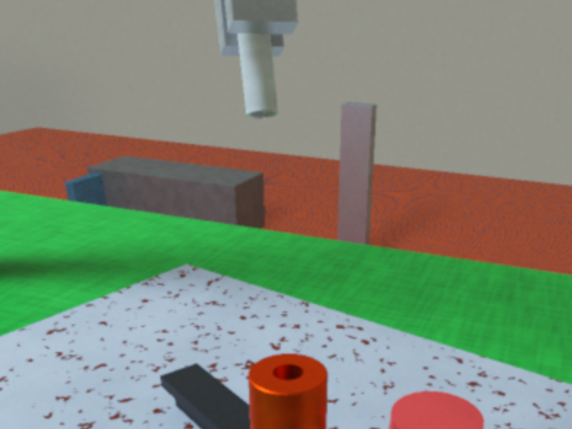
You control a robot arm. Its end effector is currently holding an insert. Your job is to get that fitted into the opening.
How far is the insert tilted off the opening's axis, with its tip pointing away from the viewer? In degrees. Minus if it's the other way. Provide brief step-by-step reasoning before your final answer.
If it were straight, the insert would be seen about 82° from end-on
It's seen about 104° from end-on
Its upper end leans 104 - 82 = 22° away from the viewer, so its tip points toward the viewer
=> -22

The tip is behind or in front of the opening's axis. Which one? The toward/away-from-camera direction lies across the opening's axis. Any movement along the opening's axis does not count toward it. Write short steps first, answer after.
Tip at (262, 114), opening at (288, 372)
Gap along the axis ≈ 63.9 mm
Pushed straight in, it lands at (270, 378)
Its miss has a component of 6.3 px toward the viewer
Scale that way ≈ 2.03 px/mm
Offset = 6.3 / 2.03 = 3.1 mm
=> In front

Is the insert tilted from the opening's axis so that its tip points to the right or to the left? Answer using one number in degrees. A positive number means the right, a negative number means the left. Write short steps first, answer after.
Tip at (262, 114)
10 mm back along its center line: (257, 63)
If it were straight, that would be at (261, 61)
The difference has a component of 4.3 px to the left
At about 5.02 px/mm, that's 4.3 / 5.02 = 0.9 mm
Its upper end leans asin(0.9 / 10) = 5° that way, so its tip points to the right
=> 5
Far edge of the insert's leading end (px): (263, 118)
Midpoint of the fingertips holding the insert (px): (257, 40)
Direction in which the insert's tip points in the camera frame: [0.09, 0.99, 0.11]
